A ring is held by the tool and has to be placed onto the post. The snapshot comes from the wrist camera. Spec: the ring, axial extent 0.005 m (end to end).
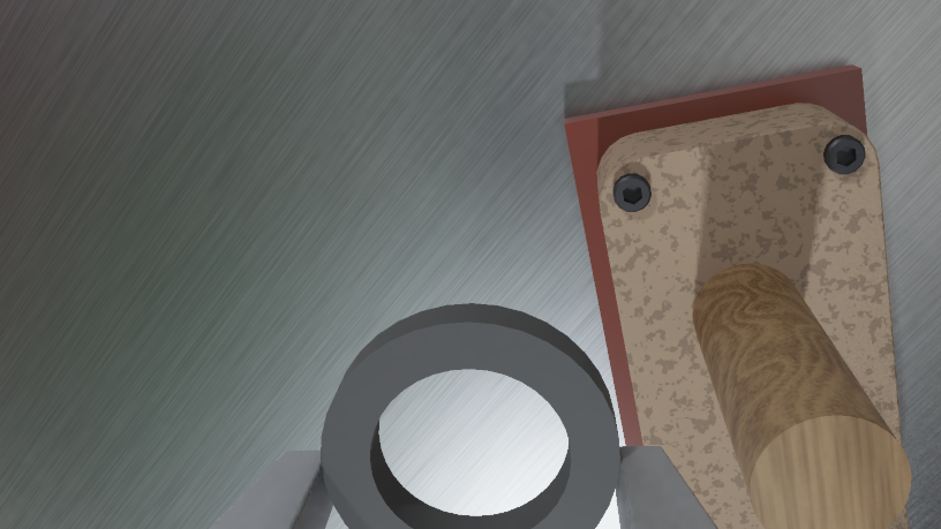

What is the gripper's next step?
Swing the ring's back end 2 deg left, pivoting on its leading end. Move the ring 38.2 mm right and 13.5 mm to the far side. Then push it straight on.
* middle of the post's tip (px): [830, 485]
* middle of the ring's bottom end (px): [474, 434]
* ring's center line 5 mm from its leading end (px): [470, 459]
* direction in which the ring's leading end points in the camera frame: [-0.01, -0.29, 0.96]
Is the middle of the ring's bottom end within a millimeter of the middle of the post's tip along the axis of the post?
yes
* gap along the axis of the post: 0.7 mm
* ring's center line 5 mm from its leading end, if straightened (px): [469, 459]
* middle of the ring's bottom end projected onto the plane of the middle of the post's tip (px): [475, 430]
